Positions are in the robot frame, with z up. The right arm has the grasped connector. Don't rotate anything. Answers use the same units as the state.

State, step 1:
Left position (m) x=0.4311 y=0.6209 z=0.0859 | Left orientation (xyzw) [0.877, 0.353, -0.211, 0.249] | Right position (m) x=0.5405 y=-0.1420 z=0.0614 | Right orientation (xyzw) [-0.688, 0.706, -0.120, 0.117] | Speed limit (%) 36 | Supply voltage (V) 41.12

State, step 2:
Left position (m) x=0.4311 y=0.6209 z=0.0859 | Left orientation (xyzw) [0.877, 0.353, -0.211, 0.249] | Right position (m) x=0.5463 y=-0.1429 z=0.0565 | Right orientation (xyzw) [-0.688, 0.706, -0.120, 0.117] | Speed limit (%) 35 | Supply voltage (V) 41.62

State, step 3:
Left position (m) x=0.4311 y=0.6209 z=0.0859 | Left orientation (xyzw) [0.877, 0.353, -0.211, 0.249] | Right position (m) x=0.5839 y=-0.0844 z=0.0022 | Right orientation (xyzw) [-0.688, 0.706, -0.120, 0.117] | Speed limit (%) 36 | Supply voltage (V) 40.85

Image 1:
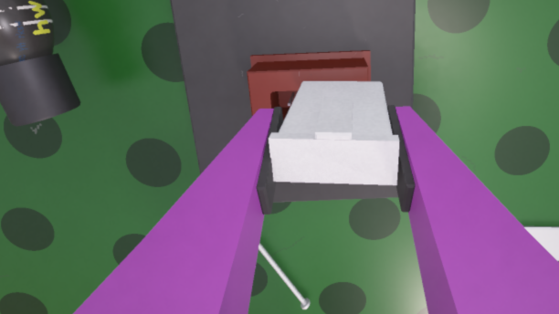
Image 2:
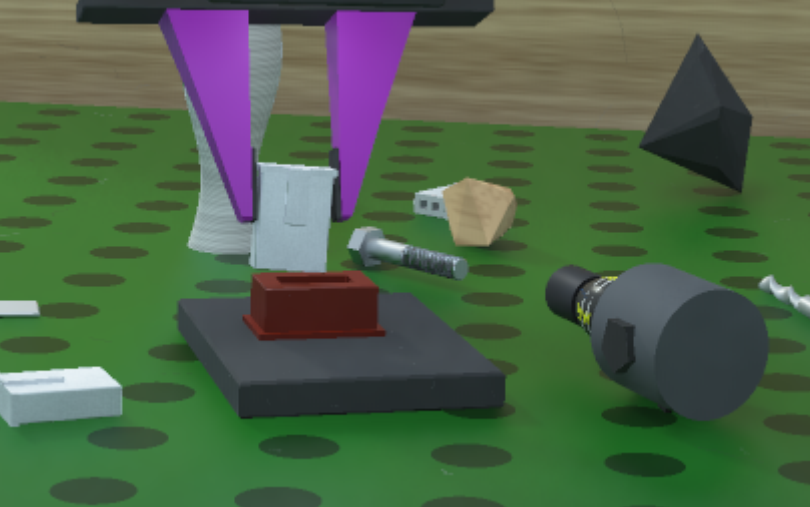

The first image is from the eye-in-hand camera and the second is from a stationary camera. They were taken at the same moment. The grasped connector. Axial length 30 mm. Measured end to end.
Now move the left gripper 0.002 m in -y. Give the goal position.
x=0.4311 y=0.6189 z=0.0859
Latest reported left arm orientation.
[0.877, 0.353, -0.211, 0.249]
